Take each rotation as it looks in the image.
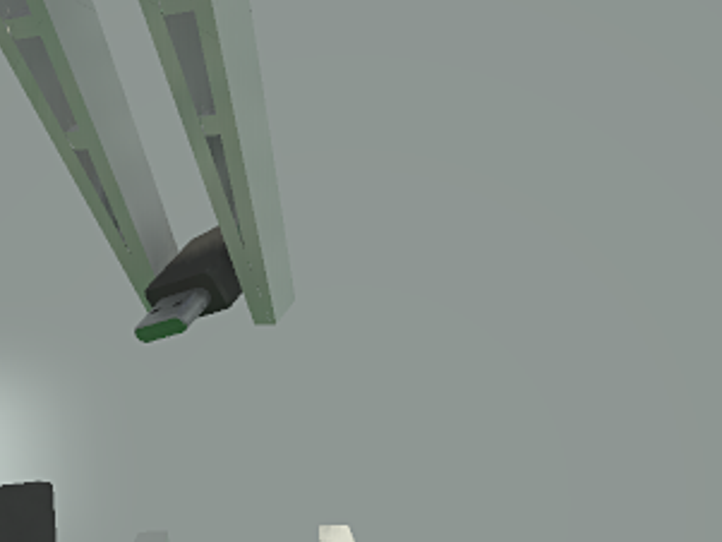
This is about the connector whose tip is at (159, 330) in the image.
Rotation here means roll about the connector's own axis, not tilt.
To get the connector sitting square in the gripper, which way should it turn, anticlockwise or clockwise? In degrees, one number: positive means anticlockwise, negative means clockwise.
-13
